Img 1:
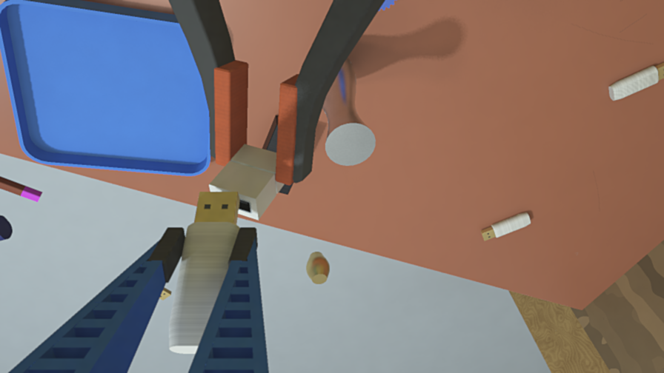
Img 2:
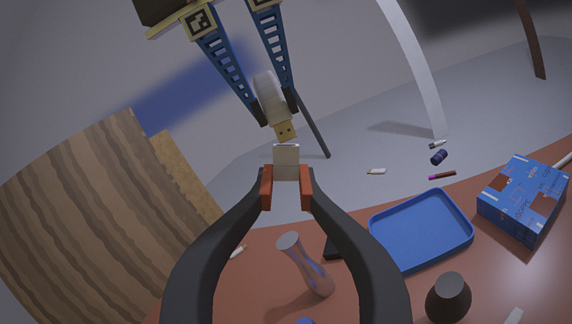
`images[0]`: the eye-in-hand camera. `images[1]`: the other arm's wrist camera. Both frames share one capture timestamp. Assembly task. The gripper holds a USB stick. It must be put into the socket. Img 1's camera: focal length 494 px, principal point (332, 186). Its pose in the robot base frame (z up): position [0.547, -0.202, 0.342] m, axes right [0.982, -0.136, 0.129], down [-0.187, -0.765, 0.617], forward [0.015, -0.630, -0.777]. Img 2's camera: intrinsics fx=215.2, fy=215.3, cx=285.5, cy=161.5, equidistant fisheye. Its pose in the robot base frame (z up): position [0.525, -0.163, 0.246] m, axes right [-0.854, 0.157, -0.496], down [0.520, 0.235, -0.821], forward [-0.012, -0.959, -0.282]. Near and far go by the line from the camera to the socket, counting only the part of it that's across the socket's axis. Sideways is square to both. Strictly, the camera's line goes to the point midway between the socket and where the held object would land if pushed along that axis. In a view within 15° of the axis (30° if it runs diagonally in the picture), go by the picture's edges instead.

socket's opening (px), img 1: (233, 202)
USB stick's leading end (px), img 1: (219, 195)
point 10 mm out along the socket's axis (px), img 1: (217, 223)
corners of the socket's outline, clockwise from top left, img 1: (216, 191), (249, 202), (251, 212), (218, 202)
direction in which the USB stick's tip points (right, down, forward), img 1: [0.00, -0.83, 0.56]
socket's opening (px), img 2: (286, 144)
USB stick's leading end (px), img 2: (288, 140)
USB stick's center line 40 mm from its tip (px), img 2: (265, 85)
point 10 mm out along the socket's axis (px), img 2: (286, 130)
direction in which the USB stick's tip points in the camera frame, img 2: [0.37, 0.93, -0.01]
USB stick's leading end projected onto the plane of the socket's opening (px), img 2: (288, 146)
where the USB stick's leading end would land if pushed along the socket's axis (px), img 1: (226, 186)
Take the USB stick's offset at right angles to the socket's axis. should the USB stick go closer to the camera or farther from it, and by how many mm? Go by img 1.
farther from the camera, 4.4 mm
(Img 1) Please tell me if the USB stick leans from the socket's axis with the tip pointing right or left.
left
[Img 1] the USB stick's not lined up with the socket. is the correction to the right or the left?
to the right
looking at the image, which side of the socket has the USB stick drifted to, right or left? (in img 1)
left
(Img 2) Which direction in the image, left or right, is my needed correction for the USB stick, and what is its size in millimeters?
Left, 1.7 mm
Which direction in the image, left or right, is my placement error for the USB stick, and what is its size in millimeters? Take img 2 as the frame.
Right, 1.7 mm
